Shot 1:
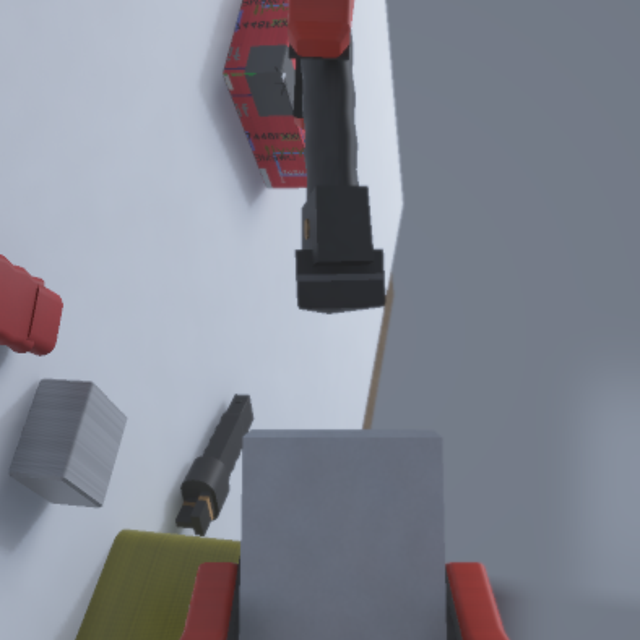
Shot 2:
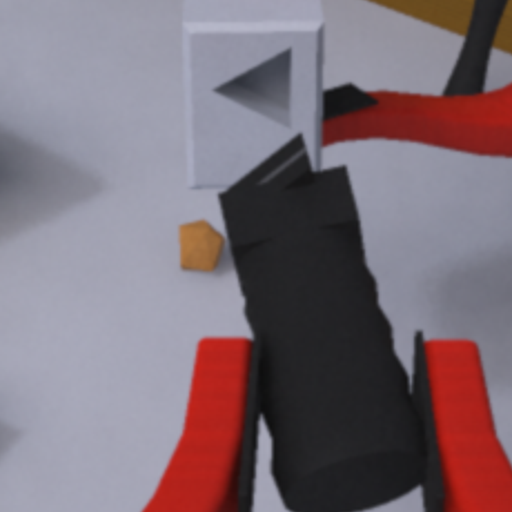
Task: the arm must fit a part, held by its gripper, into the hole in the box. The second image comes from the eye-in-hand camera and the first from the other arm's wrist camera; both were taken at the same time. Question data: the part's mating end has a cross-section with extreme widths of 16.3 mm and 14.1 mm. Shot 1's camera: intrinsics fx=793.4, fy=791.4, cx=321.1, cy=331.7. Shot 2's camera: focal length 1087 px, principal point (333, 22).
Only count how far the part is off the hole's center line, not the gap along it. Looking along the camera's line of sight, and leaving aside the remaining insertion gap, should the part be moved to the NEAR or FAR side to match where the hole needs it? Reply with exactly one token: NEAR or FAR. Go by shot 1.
FAR

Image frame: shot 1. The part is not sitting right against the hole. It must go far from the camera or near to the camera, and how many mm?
Far from the camera, by 2 mm.

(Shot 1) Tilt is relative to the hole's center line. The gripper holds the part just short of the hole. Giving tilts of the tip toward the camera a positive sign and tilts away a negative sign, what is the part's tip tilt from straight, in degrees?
-6°

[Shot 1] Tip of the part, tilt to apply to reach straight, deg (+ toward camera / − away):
6°

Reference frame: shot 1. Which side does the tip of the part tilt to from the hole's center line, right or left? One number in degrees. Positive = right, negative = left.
2

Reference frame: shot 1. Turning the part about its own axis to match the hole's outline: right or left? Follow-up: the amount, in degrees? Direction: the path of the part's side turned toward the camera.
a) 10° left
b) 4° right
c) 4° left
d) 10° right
a

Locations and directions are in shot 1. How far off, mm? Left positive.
5 mm

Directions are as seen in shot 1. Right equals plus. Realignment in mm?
5 mm
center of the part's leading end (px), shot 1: (337, 310)
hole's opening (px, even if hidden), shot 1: (364, 431)
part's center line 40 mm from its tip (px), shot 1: (328, 99)
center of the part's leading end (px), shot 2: (280, 177)
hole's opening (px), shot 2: (264, 89)
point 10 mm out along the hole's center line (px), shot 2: (266, 115)
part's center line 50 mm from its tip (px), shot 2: (337, 403)
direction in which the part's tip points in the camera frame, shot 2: [-0.19, -0.43, 0.88]
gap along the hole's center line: 2.2 cm
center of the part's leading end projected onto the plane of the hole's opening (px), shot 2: (274, 113)
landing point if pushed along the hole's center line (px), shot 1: (337, 430)

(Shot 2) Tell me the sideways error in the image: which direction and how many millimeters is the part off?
Right, 1 mm

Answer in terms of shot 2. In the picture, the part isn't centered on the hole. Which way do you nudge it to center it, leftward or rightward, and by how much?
Leftward, 1 mm
